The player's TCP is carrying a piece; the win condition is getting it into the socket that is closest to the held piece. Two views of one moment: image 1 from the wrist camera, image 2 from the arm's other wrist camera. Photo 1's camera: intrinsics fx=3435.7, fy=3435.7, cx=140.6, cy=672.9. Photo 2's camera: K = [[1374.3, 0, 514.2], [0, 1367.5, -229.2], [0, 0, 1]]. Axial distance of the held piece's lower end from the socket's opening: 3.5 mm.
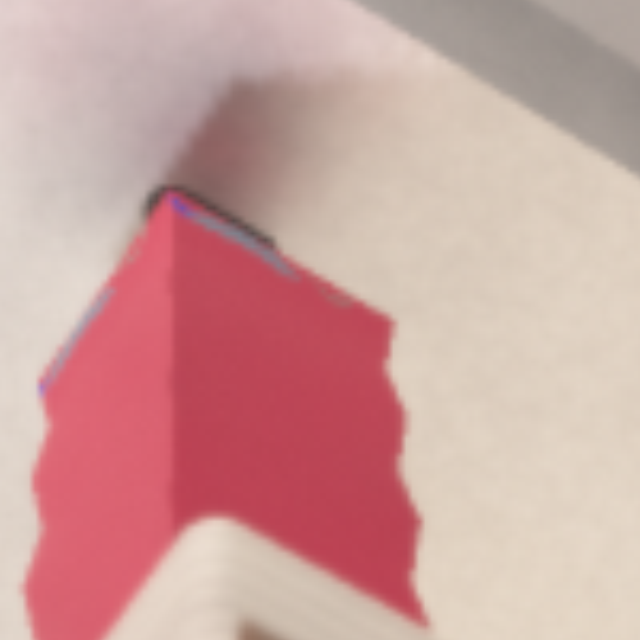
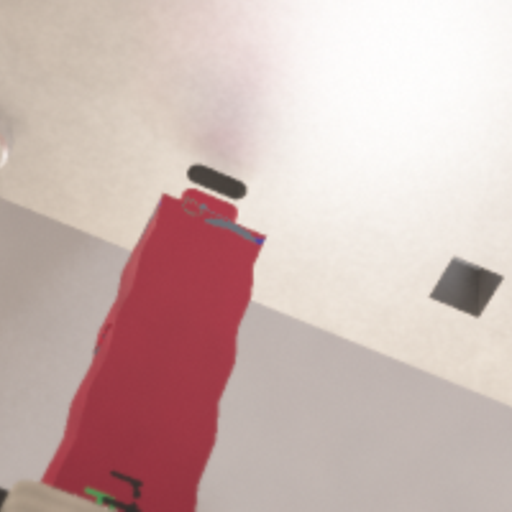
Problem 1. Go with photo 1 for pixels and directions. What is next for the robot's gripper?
It's lined up and straight, so push it straight in.
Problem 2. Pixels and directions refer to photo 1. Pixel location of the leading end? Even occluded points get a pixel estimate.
[213, 270]
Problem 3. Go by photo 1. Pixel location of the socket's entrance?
[212, 235]
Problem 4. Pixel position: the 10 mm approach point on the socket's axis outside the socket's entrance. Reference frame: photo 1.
[215, 338]
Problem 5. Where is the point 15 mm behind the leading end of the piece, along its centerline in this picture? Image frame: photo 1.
[217, 437]
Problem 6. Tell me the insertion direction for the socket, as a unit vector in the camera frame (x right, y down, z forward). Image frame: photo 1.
[0.01, -0.52, 0.85]
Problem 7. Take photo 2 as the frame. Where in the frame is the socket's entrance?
[217, 181]
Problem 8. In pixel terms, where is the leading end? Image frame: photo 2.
[210, 203]
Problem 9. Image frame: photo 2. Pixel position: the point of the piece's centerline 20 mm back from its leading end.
[164, 347]
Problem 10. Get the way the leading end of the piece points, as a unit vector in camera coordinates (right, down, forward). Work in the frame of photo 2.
[-0.01, -0.32, 0.95]
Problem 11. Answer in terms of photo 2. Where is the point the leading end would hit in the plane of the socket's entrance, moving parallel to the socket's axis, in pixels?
[217, 181]
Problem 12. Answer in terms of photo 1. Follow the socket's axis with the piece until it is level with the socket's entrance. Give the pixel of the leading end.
[212, 235]
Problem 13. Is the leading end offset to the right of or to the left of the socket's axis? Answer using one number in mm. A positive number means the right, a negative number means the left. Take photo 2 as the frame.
0.0
